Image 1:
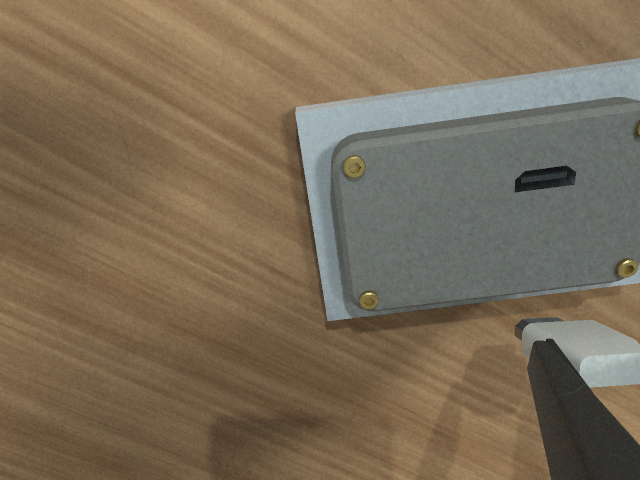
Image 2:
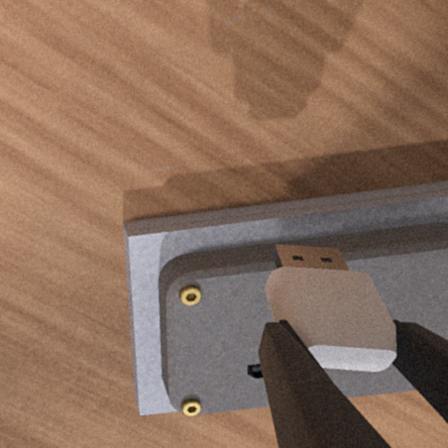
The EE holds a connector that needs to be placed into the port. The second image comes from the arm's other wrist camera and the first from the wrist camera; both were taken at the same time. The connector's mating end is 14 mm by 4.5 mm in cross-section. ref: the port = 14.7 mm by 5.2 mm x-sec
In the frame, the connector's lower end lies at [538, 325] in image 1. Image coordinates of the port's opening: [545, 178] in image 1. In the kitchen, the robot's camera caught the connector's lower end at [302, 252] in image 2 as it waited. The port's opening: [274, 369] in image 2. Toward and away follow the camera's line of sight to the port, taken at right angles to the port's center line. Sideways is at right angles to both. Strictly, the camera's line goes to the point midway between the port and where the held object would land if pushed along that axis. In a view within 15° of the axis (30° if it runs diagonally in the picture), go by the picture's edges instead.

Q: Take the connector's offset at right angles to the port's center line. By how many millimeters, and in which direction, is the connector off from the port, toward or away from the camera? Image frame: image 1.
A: 29.7 mm away from the camera
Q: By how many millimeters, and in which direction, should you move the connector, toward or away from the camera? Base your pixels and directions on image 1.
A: 29.7 mm toward the camera
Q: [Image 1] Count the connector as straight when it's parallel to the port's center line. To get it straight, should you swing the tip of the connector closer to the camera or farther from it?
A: closer
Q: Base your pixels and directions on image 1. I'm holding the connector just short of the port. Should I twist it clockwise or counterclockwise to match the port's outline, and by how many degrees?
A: Counterclockwise, 8.3 degrees.
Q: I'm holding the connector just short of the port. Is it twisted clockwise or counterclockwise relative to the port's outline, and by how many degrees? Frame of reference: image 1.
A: Clockwise, 8.3 degrees.
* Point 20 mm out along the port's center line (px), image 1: [588, 208]
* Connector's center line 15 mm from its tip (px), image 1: [574, 346]
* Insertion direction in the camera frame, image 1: [-0.01, -0.42, 0.91]
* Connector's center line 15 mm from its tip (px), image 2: [324, 303]
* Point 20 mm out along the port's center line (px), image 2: [311, 427]
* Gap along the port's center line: 5.5 mm
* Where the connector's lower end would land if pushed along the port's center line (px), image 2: [291, 241]
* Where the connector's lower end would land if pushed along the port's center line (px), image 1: [530, 314]
